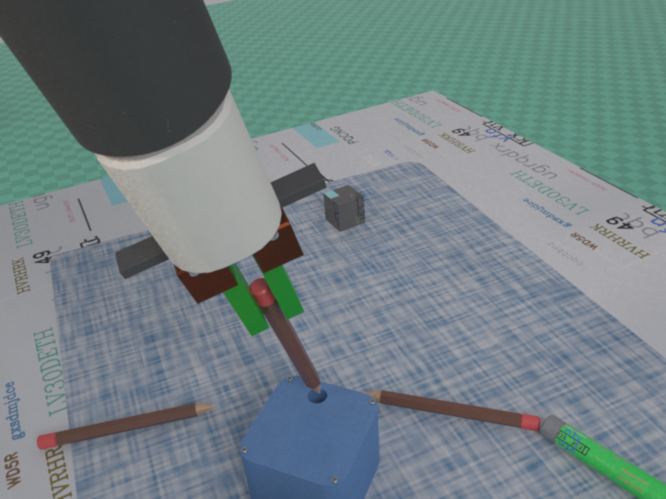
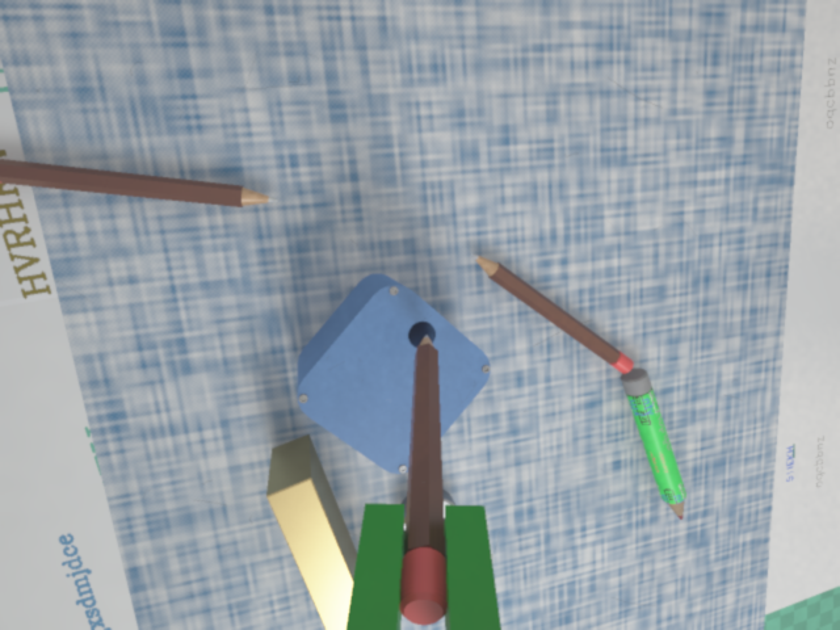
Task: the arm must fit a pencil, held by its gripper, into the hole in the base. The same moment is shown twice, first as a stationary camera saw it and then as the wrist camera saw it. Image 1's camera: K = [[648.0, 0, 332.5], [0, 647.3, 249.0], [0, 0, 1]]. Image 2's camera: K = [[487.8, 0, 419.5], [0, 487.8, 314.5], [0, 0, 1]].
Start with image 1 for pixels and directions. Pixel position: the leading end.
(319, 392)

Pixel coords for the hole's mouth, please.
(317, 395)

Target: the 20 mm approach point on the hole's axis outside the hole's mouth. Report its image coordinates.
(315, 373)

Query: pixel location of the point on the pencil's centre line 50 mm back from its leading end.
(299, 357)

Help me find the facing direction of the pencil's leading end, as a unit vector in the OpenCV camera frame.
[0.22, 0.58, 0.78]

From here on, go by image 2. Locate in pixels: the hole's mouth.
(422, 335)

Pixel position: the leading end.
(426, 336)

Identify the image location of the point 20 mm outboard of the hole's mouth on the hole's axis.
(433, 345)

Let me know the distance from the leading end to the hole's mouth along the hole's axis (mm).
2.4 mm

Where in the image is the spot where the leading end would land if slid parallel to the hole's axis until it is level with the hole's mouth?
(425, 334)

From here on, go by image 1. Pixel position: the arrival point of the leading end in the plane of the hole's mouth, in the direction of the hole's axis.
(319, 395)

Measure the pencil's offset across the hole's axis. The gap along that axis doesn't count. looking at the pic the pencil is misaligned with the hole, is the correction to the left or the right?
to the left

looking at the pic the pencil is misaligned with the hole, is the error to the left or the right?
to the right

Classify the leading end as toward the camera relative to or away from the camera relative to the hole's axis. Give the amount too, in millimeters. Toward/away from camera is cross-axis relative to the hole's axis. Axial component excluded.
Away, 0.4 mm

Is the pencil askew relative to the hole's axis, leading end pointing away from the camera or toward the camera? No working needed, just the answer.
Away

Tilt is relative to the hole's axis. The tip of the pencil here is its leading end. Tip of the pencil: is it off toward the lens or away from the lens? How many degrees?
Away from the lens, 17°
